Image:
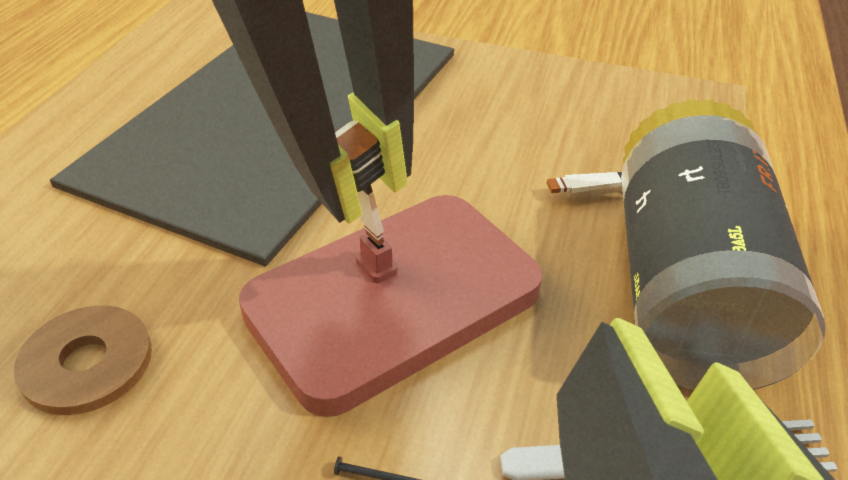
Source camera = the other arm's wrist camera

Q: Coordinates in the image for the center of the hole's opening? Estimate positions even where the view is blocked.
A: [375, 242]

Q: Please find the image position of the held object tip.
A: [375, 238]

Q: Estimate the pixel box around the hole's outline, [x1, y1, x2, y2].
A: [366, 234, 384, 249]

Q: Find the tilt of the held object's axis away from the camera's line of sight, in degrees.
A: 32.3°

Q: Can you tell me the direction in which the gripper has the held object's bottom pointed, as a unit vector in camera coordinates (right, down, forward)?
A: [0.06, 0.52, 0.85]

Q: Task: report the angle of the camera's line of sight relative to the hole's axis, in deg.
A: 46.6°

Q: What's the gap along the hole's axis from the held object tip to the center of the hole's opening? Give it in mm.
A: 1.7 mm

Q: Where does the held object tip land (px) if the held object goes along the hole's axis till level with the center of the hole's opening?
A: [375, 241]

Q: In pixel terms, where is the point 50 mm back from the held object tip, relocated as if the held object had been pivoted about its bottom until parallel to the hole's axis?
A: [371, 129]

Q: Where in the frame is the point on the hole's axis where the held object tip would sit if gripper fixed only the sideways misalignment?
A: [375, 238]

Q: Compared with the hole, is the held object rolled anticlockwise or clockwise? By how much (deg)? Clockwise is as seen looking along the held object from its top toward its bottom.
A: anticlockwise, 6.8°

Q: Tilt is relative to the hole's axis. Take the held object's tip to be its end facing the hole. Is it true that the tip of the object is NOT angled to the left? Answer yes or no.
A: yes

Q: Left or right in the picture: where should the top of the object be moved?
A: Right

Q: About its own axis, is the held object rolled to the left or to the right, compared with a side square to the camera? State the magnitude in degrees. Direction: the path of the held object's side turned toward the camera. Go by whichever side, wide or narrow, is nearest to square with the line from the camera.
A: right, 29.9°

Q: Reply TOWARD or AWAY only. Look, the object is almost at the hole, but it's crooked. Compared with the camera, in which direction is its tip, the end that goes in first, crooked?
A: AWAY

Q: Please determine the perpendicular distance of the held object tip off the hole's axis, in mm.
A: 0.2 mm

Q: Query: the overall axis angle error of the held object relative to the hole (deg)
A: 16.1°
